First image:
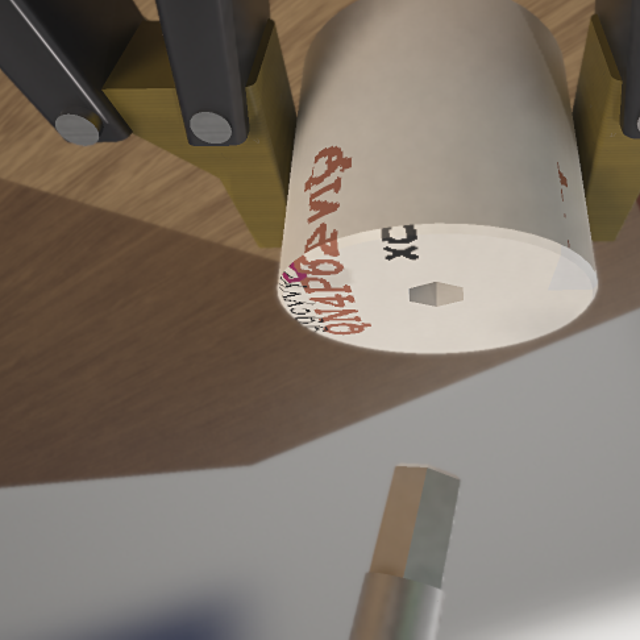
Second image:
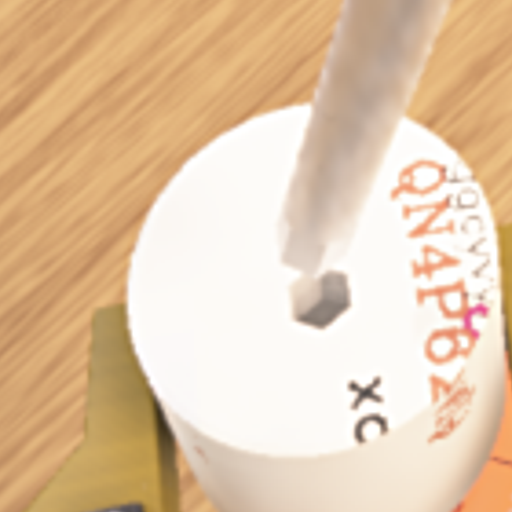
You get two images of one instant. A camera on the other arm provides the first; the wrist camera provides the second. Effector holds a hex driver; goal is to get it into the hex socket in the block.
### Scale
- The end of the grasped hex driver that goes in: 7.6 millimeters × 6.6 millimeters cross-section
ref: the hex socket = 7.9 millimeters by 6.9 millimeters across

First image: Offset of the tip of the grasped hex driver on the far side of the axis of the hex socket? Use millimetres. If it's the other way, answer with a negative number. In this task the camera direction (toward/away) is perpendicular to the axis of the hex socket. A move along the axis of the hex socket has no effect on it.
-4
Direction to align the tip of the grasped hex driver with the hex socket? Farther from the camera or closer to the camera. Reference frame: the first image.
farther
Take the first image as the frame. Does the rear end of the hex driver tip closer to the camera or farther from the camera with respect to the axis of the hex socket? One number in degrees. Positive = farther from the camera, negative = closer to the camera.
-7.4
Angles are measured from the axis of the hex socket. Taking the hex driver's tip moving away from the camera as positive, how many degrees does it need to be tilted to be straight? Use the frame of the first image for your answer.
-7.4°
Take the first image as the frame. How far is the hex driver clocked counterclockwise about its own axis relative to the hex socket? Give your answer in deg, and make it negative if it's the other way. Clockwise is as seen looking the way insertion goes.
+0.4
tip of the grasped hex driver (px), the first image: (428,473)
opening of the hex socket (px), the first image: (436,294)
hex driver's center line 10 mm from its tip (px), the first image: (405,583)
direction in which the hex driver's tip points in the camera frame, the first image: [0.21, -0.79, 0.57]
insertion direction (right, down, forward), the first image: [-0.02, -0.88, 0.47]
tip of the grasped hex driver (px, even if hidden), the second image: (310,242)
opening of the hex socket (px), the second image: (319,296)
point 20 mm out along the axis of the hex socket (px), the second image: (297,212)
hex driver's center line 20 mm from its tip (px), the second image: (338,162)
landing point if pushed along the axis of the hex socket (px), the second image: (333,330)
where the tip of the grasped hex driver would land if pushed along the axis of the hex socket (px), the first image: (427,281)
